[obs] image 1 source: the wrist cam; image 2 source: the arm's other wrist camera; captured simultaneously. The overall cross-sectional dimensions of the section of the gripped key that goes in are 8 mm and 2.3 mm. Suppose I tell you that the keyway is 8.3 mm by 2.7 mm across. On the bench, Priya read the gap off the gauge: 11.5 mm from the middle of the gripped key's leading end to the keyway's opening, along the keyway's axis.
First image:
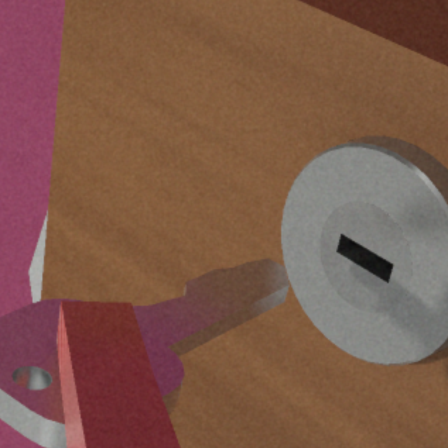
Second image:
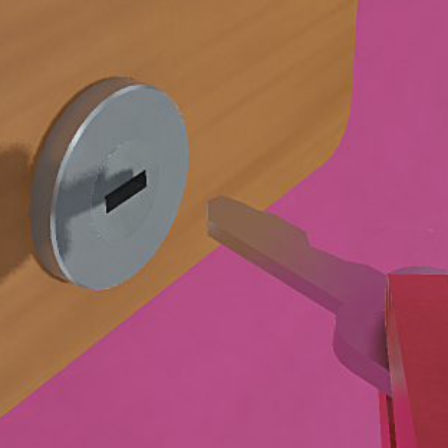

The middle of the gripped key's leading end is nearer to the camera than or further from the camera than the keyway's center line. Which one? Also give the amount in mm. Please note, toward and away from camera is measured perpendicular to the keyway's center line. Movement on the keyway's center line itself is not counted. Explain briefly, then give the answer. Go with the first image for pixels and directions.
The first image: tip at (274, 271), keyway at (364, 257)
The second image: tip at (213, 205), keyway at (126, 191)
Let g be the gap along the axis, d the offset away from the first image's camera, and s the offset downward in the first image
s ≈ -2.5 mm
In the first image it looks 9.9 mm out along the axis: 0.7 g + 0.71 d + 0.01 s = 9.9
In the second image it looks -2.3 mm across the axis (down is positive): -0.99 d - 0.11 s = -2.3
Solving: g = 11.5 mm, d = 2.6 mm
=> 2.6 mm further
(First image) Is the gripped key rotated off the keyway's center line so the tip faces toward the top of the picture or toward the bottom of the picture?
up
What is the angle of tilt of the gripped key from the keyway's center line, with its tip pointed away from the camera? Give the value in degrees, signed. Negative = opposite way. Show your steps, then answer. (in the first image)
Tip at (274, 271)
30 mm back along its center line: (104, 354)
If it were straight, that would be at (72, 349)
The difference has a component of 24.0 px nearer to the camera
At about 5.11 px/mm, that's 24.0 / 5.11 = 4.7 mm
Its tail end leans asin(4.7 / 30) = 9° that way, so its tip points further from the camera
=> 9
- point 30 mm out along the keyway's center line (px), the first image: (175, 333)
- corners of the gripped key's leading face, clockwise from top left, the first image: (268, 258), (284, 266), (280, 283), (263, 275)
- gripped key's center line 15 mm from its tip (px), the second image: (300, 258)
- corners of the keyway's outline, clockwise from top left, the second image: (104, 196), (145, 169), (146, 186), (106, 213)
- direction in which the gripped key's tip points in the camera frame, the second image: [-0.73, -0.50, 0.46]
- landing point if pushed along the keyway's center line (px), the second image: (143, 179)
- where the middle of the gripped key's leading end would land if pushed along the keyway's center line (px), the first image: (342, 244)
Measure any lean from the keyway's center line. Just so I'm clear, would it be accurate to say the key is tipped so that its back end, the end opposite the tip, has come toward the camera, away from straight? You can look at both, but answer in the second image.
Yes
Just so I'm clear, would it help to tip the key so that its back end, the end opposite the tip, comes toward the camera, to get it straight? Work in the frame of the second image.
No
